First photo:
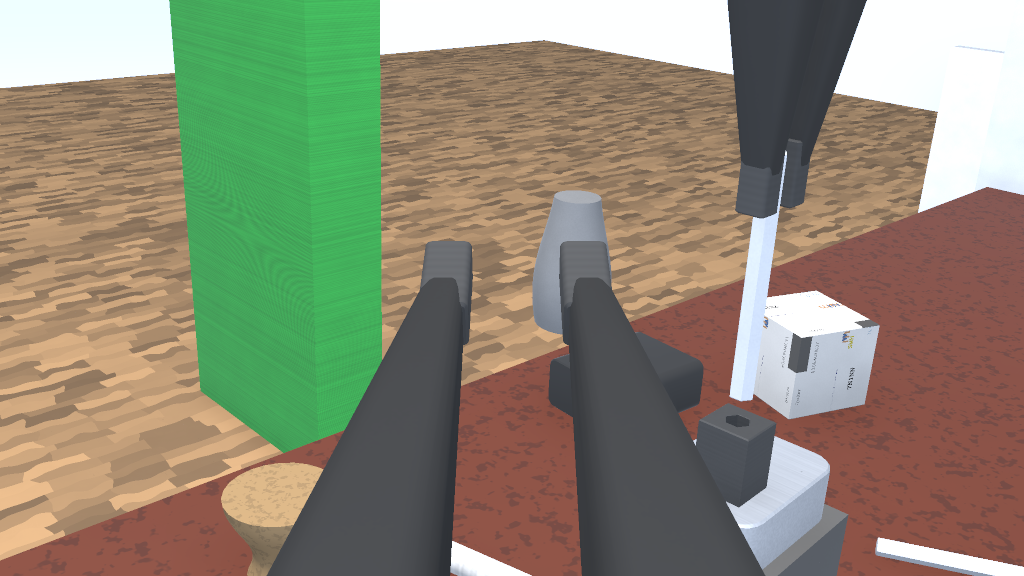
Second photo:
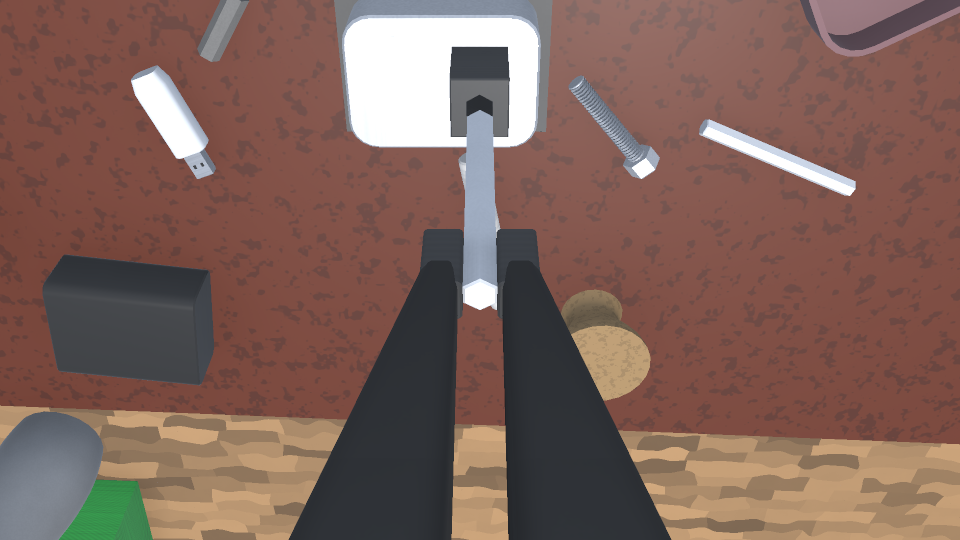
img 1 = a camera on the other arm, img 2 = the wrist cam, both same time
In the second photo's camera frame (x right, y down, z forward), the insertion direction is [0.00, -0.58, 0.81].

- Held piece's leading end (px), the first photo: [741, 396]
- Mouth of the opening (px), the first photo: [737, 420]
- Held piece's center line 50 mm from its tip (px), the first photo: [762, 241]
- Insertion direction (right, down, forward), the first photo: [-0.04, 0.93, 0.37]
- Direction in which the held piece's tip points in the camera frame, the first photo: [-0.04, 0.93, 0.37]
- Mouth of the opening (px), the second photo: [479, 108]
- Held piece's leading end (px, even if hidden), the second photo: [480, 122]
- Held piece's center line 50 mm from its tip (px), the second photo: [480, 223]
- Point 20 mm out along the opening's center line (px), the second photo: [479, 142]
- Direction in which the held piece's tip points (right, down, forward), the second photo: [0.00, -0.59, 0.81]
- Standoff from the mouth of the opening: 8 mm
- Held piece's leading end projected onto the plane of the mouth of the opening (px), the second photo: [480, 108]
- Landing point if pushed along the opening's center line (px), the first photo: [737, 420]
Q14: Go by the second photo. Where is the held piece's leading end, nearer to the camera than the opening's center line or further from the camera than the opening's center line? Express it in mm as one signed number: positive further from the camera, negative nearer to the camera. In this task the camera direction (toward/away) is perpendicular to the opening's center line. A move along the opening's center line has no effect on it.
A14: 0
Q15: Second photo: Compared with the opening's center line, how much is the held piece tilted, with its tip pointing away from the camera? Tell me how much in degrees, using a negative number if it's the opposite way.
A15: 0
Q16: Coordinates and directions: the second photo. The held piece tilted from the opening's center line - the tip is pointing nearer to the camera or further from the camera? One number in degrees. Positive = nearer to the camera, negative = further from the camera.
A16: 0
